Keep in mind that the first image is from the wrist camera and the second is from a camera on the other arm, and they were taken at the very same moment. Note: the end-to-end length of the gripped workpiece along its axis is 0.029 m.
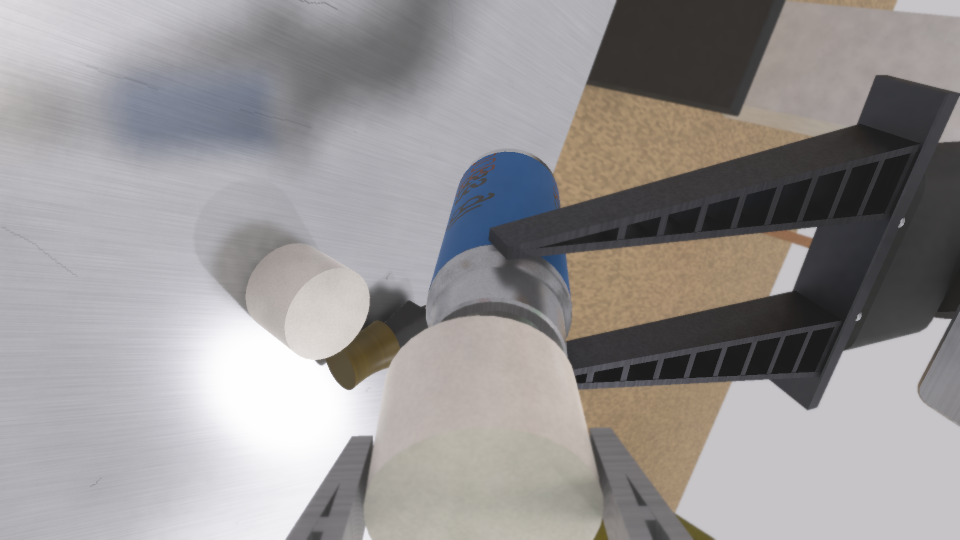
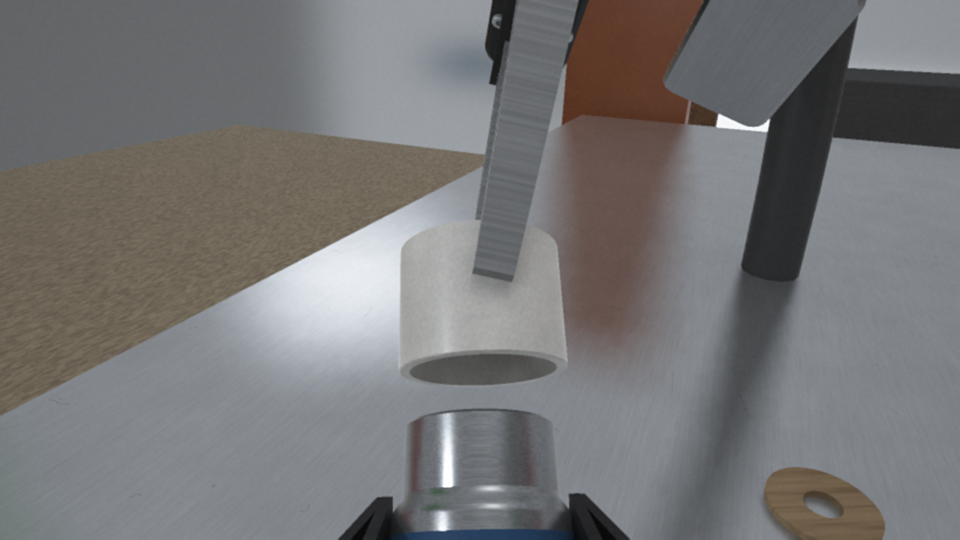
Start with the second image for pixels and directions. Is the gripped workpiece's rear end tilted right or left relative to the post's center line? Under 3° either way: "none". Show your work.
Leading end at (483, 371)
20 mm back along its center line: (480, 289)
If it were straight, that would be at (481, 292)
The difference has a component of 1.4 px left
At about 4.1 px/mm, that's 1.4 / 4.1 = 0.3 mm
Its rear end leans asin(0.3 / 20) = 1° that way, so its leading end points right
Answer: none
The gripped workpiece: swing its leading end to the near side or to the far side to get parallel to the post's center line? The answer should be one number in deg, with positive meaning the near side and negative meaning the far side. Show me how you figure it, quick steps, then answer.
Leading end at (483, 371)
20 mm back along its center line: (480, 289)
If it were straight, that would be at (481, 292)
The difference has a component of 3.2 px to the near side
At about 1.73 px/mm, that's 3.2 / 1.73 = 1.8 mm
Its rear end leans asin(1.8 / 20) = 5° that way, so its leading end points to the far side
Answer: 5
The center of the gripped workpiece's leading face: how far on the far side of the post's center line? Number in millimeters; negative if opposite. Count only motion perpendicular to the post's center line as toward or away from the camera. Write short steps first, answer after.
The second image: leading end at (483, 371), post at (479, 425)
The first image: leading end at (480, 394), post at (494, 361)
Let g be the gap along the axis, d the offset away from the second image's camera, and s the offset to the right in the second image
s ≈ 1.0 mm
In the second image it looks 12.1 mm out along the axis: 0.98 g - 0.21 d = 12.1
In the first image it looks -2.4 mm across the axis (right is positive): -1.0 d + 0.04 s = -2.4
Solving: g = 12.9 mm, d = 2.4 mm
Answer: 2.4
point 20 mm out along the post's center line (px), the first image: (489, 423)
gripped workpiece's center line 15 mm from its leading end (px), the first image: (481, 449)
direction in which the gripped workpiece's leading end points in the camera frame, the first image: [-0.02, -0.50, 0.87]
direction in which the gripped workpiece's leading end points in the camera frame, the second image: [0.03, 0.93, -0.37]
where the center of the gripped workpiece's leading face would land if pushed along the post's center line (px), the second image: (484, 428)
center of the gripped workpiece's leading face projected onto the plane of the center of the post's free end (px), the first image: (484, 356)
